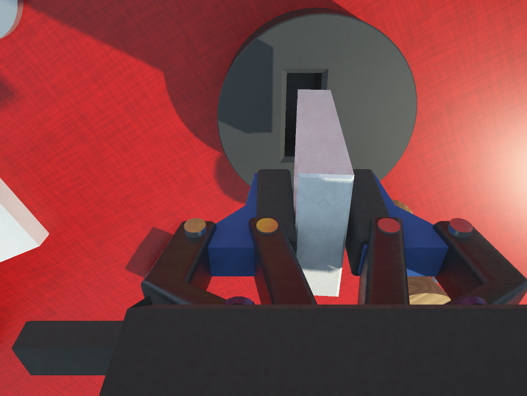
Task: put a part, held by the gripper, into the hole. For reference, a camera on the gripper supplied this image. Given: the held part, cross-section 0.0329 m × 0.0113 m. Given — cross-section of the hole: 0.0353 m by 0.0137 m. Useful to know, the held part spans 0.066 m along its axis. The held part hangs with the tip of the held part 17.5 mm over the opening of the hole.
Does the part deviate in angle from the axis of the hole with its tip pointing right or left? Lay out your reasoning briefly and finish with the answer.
Tip at (311, 134)
50 mm back along its center line: (316, 204)
If it were straight, that would be at (331, 205)
The difference has a component of 14.0 px left
At about 3.94 px/mm, that's 14.0 / 3.94 = 3.6 mm
Its rear end leans asin(3.6 / 50) = 4° that way, so its tip points right
So: Right
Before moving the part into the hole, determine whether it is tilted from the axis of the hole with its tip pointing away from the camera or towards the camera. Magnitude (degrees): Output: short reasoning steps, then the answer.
Tip at (311, 134)
50 mm back along its center line: (316, 204)
If it were straight, that would be at (331, 205)
The difference has a component of 4.3 px towards the camera
At about 3.3 px/mm, that's 4.3 / 3.3 = 1.3 mm
Its rear end leans asin(1.3 / 50) = 1° that way, so its tip points away from the camera
So: Away, 1°
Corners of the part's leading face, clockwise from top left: (299, 90), (328, 91), (321, 173), (295, 172)
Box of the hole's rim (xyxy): [284, 74, 322, 158]
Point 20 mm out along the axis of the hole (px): (307, 136)
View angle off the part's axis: 21°
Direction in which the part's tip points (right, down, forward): [0.08, -0.50, 0.86]
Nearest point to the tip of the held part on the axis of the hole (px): (306, 134)
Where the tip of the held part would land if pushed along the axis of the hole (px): (306, 118)
